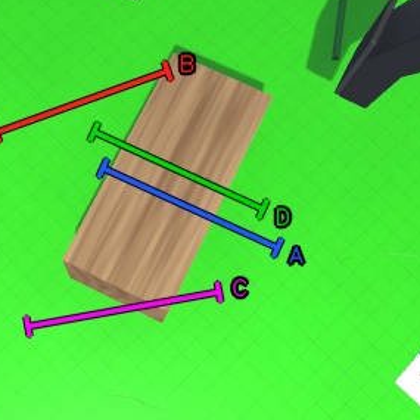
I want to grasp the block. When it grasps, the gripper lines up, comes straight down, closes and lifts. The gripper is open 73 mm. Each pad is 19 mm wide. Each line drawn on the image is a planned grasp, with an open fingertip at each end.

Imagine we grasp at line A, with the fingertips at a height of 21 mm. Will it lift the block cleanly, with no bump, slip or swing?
Yes.
